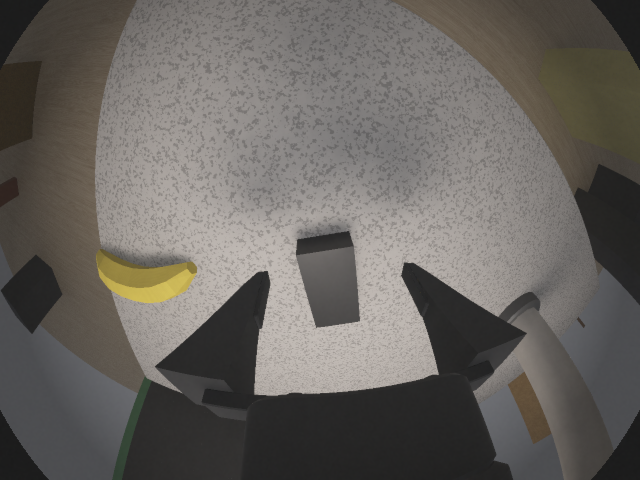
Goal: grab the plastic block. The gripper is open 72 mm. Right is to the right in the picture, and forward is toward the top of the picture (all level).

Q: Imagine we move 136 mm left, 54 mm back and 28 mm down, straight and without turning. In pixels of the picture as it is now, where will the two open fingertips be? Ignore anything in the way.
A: (146, 298) and (207, 302)

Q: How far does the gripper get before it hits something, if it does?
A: About 110 mm

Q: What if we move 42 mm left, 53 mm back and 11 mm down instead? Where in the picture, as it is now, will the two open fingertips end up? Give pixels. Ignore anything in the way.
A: (226, 321) and (323, 320)

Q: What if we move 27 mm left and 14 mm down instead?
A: (230, 262) and (351, 256)

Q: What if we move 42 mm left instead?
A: (199, 275) and (326, 272)
